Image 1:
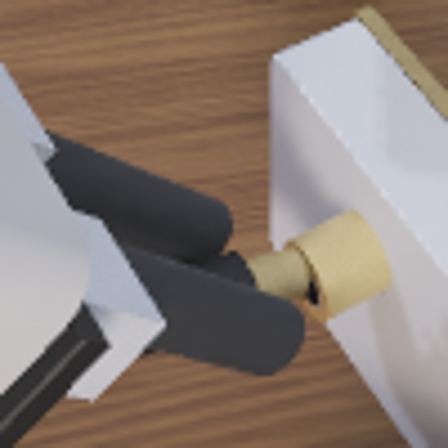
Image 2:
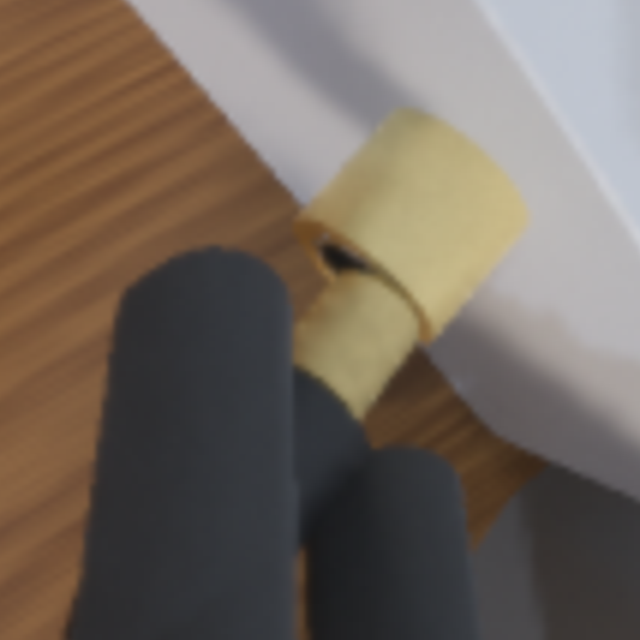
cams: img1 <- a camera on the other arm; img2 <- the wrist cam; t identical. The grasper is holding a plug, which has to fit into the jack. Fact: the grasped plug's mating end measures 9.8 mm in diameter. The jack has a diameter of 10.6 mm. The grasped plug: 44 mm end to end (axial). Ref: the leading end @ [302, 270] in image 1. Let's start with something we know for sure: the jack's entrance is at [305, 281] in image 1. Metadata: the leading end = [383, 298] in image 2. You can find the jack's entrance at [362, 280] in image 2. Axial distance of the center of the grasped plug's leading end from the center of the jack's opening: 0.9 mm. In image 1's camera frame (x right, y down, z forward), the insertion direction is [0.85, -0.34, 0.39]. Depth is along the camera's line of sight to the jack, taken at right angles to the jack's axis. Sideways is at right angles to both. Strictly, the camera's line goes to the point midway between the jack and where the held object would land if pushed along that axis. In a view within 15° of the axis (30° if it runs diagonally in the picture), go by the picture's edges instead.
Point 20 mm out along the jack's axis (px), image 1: [218, 325]
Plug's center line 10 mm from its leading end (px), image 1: [258, 282]
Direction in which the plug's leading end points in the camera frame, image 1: [0.86, -0.13, 0.49]
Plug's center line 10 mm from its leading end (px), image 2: [325, 376]
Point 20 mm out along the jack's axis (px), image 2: [228, 436]
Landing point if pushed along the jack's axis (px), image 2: [389, 290]
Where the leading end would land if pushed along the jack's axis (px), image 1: [306, 268]

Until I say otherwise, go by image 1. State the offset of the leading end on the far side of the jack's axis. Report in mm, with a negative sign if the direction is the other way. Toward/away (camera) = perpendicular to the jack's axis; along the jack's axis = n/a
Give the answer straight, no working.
-4

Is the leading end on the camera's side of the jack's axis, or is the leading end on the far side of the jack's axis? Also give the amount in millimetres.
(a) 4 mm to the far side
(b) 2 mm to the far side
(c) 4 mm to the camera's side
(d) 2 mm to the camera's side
c

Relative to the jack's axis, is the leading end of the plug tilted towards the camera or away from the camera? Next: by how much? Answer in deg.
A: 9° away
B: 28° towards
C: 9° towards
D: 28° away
A

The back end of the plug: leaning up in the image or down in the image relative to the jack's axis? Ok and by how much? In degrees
Up, 10°

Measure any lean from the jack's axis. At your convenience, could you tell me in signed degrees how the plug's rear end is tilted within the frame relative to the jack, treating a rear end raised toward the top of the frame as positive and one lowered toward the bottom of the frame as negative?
+10°

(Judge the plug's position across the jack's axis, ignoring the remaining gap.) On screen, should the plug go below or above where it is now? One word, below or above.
below

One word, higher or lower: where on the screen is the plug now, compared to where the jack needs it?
higher
